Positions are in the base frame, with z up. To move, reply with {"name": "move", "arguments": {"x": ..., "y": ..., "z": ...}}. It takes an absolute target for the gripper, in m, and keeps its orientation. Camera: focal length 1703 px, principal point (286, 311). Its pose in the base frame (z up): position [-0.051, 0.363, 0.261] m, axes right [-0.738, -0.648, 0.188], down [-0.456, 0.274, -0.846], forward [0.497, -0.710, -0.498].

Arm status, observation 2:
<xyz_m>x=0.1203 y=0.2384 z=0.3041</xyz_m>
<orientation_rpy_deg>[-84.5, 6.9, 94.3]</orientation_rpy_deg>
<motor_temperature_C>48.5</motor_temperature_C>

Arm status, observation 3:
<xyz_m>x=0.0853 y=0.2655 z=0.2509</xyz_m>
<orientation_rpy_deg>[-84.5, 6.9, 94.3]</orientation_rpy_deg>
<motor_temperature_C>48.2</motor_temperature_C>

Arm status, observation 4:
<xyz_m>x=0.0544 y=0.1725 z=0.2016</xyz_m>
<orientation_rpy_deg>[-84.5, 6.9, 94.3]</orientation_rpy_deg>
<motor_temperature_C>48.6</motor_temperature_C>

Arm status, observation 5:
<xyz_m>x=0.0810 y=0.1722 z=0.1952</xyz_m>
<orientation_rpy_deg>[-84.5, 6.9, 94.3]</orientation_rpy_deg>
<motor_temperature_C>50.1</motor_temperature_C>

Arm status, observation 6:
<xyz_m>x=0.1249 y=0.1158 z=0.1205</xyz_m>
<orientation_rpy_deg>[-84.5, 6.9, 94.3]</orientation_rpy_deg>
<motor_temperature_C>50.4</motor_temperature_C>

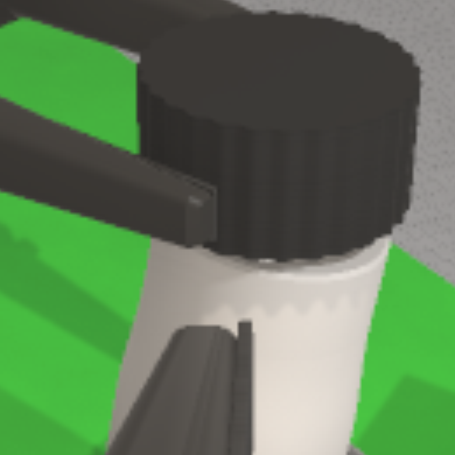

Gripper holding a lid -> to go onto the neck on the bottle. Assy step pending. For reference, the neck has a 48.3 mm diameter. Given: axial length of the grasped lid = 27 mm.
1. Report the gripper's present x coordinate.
0.1249 m
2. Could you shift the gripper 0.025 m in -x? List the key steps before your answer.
Now at x=0.1249 y=0.1158 z=0.1205
Move by x=-0.0250 y=0.0000 z=0.0000
x: 0.1249 - 0.0250 = 0.0999
y: 0.1158 + 0.0000 = 0.1158
z: 0.1205 + 0.0000 = 0.1205
=> {"name": "move", "arguments": {"x": 0.0999, "y": 0.1158, "z": 0.1205}}
